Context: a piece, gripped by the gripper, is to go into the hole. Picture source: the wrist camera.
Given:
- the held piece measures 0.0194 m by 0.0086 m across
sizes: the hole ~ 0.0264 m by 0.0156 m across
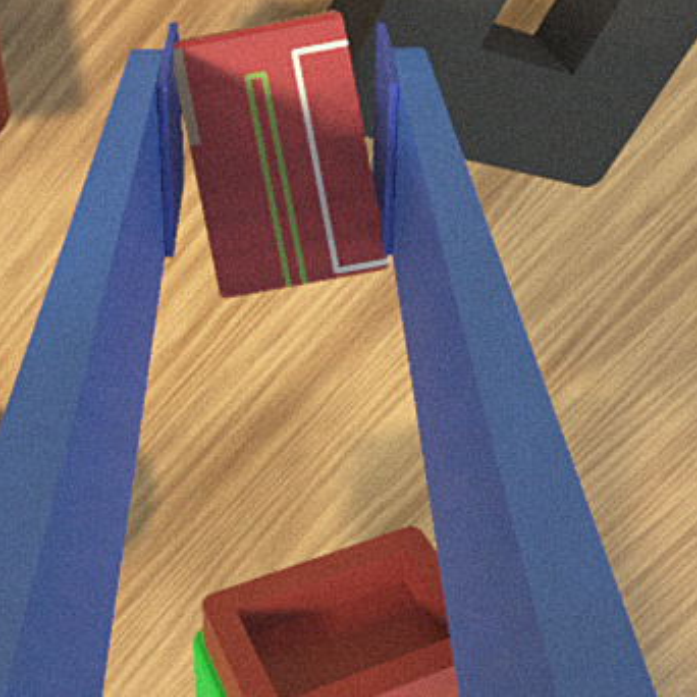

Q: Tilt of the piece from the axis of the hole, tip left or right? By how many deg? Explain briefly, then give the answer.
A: Tip at (305, 275)
20 mm back along its center line: (272, 108)
If it were straight, that would be at (306, 121)
The difference has a component of 36.2 px left
At about 8.92 px/mm, that's 36.2 / 8.92 = 4.1 mm
Its rear end leans asin(4.1 / 20) = 12° that way, so its tip points right
So: 12° right
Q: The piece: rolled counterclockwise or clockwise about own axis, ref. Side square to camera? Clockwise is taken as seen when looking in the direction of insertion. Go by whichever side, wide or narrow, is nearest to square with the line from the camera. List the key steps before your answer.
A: Across its tip, its midline runs from (228, 289) to (382, 261)
Square to the camera, that would run from (228, 291) to (382, 260)
So it's rolled about 3° clockwise
So: Clockwise
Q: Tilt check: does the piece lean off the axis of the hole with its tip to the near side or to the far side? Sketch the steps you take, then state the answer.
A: If it were straight, the piece would be seen about 56° from end-on
It's seen about 75° from end-on
Its rear end leans 75 - 56 = 19° to the far side, so its tip points to the near side
So: Near side
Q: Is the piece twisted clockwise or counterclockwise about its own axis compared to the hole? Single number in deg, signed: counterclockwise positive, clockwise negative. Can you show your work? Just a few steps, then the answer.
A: Across its tip, its midline runs from (228, 289) to (382, 261)
Matched to the hole, that would run from (232, 297) to (374, 255)
So it's rolled about 23° clockwise
So: -23
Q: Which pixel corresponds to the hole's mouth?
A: (347, 621)
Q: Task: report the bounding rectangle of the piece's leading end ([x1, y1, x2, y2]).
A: [226, 253, 384, 298]
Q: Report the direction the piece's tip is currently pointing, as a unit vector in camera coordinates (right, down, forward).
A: [0.19, 0.98, 0.10]
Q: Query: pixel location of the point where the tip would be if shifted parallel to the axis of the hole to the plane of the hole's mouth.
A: (303, 616)
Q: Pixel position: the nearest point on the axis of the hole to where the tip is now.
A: (357, 279)
